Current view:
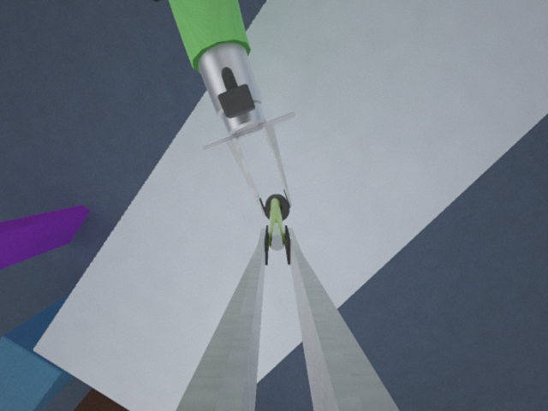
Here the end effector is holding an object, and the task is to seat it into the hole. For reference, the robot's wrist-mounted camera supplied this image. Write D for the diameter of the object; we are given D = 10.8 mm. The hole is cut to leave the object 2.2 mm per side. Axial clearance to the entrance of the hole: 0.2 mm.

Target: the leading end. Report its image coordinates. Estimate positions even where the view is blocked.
(274, 202)

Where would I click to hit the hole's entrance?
(277, 209)

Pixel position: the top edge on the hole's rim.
(277, 204)

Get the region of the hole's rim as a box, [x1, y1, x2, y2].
[271, 204, 282, 214]

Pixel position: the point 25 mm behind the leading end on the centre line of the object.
(275, 205)

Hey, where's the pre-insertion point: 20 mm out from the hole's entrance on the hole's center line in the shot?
(277, 212)

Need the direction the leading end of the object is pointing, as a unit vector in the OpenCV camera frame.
[0.00, -0.18, 0.98]

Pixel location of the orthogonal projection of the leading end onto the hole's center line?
(277, 209)

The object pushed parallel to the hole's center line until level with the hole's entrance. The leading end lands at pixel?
(274, 202)

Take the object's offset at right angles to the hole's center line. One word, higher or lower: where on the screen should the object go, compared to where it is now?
lower

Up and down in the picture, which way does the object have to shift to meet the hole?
Down

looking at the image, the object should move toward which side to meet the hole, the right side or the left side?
the right side
